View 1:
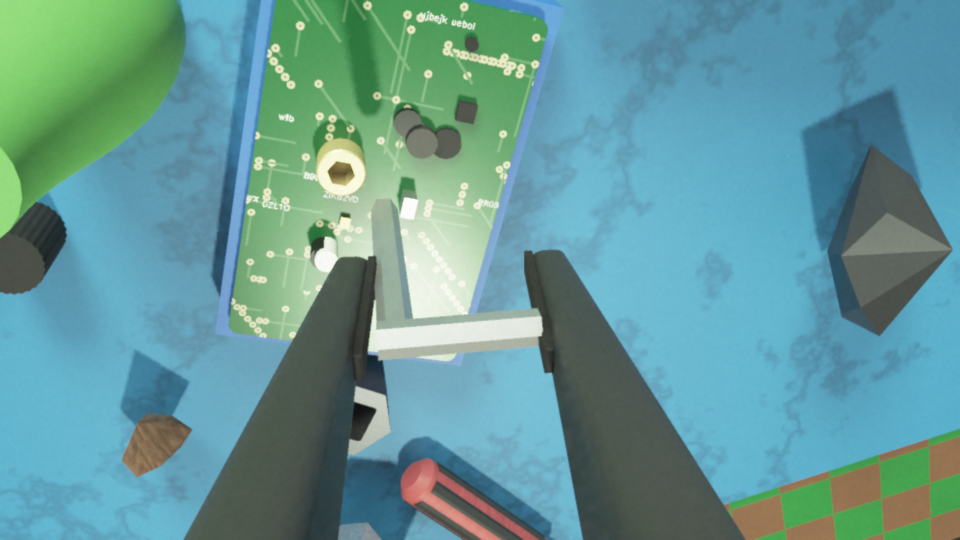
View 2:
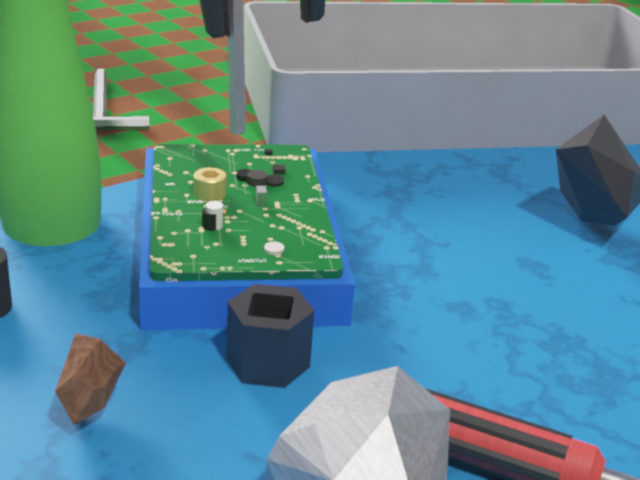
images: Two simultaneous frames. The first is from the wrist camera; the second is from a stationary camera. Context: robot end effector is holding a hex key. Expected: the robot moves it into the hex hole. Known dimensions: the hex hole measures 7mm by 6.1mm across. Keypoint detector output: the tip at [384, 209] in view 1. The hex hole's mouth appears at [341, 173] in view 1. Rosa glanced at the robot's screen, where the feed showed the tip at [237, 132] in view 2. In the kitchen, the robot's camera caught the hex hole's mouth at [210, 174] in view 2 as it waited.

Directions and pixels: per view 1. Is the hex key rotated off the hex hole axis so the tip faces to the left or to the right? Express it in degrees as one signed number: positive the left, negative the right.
-1
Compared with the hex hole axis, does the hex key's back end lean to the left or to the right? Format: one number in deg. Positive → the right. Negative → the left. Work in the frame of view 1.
-1
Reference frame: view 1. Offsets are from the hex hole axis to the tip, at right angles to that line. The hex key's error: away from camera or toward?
Away from the camera.
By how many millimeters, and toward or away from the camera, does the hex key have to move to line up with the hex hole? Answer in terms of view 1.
2.6 mm toward the camera.
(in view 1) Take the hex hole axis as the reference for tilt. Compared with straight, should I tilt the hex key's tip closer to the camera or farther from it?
Closer to the camera.
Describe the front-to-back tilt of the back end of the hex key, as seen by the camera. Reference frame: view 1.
Leaning toward the camera
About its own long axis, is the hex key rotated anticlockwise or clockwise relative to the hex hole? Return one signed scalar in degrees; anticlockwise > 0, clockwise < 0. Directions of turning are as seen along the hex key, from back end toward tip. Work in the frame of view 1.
15
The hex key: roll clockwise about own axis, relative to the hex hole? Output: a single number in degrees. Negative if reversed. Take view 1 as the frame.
-15
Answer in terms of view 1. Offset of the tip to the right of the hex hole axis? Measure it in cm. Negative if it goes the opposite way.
0.94
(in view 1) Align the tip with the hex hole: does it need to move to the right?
No
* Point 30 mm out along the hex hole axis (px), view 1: [341, 226]
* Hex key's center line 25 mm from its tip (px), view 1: [388, 248]
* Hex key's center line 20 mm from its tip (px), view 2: [236, 78]
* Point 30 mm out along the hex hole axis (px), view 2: [211, 98]
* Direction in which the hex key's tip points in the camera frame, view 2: [-0.02, 0.91, 0.42]
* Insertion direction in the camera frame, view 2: [-0.07, 0.86, 0.50]
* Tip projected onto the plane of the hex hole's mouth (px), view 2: [236, 174]
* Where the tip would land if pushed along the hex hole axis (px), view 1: [380, 181]
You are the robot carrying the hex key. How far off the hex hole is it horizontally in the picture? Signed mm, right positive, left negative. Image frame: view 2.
+9.8 mm
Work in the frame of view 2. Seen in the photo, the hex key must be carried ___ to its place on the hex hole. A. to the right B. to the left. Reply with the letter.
B
